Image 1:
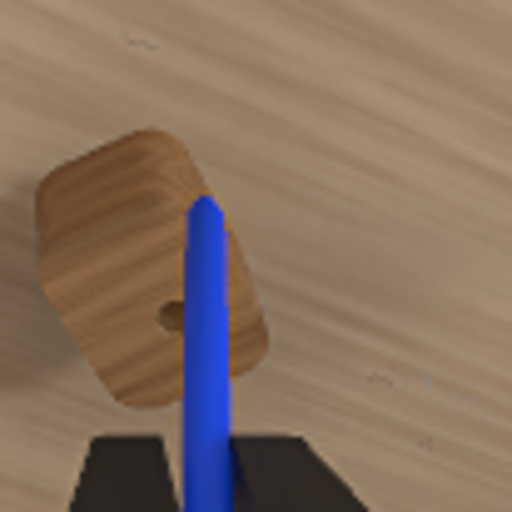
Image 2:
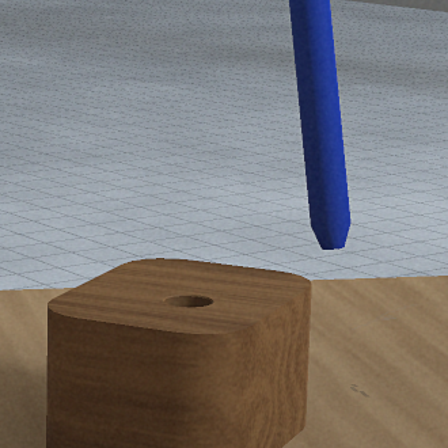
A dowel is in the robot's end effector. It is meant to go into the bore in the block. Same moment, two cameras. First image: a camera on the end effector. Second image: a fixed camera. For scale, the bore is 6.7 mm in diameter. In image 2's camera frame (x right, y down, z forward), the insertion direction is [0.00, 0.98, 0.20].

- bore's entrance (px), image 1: [177, 318]
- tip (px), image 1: [204, 204]
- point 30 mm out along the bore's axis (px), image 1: [206, 455]
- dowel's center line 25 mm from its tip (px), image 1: [205, 314]
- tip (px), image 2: [333, 247]
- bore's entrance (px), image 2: [188, 300]
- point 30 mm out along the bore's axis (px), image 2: [194, 87]
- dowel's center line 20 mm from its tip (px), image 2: [319, 111]
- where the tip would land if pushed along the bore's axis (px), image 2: [331, 280]
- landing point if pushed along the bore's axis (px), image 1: [199, 187]
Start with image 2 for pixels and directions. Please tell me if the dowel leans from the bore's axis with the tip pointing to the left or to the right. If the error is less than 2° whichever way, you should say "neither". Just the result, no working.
right
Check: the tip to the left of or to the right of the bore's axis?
right
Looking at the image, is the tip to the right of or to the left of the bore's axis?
right
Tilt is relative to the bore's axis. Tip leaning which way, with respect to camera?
Toward the camera.
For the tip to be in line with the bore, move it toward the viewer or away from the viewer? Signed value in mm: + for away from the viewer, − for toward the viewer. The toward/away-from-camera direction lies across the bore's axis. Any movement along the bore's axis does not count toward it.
-15.2
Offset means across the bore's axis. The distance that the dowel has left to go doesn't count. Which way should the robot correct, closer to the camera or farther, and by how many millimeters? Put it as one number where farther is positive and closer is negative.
-15.2 mm
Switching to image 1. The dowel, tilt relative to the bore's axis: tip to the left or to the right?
right
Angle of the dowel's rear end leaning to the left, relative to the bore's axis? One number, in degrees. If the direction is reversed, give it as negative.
9
